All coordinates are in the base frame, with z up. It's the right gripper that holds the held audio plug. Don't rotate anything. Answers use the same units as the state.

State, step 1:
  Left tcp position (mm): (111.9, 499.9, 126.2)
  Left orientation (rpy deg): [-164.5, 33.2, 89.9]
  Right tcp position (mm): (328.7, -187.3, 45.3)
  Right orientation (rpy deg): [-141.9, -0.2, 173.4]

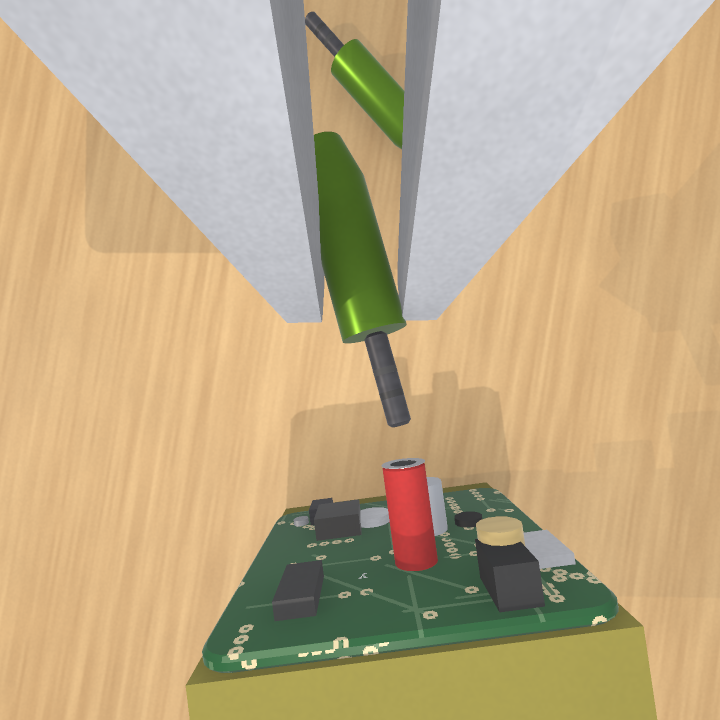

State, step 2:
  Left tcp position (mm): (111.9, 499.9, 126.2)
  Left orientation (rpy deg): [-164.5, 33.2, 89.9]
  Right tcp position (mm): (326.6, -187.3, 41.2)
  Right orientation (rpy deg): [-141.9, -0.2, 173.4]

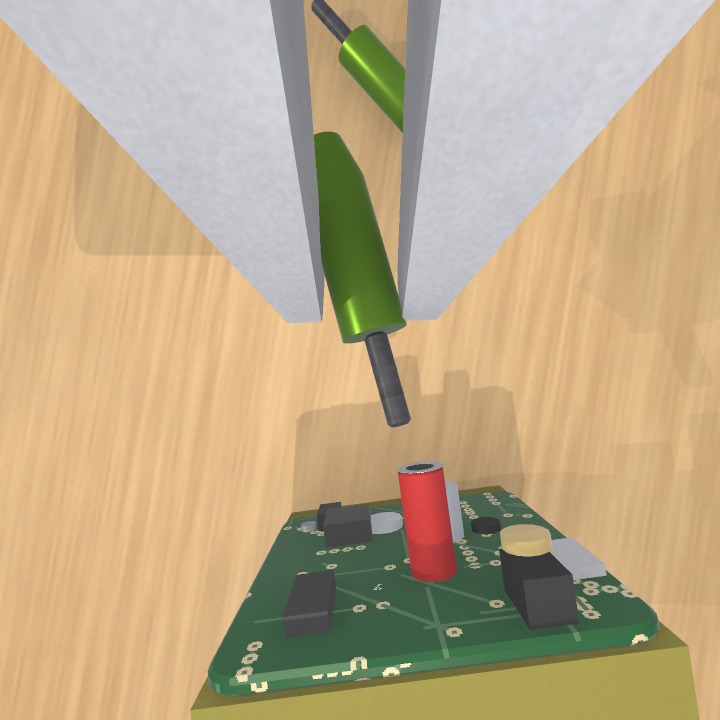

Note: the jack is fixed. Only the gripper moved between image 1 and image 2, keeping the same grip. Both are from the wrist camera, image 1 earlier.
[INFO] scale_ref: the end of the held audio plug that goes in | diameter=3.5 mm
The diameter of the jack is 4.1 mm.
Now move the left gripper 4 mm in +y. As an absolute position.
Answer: (111.9, 503.9, 126.2)
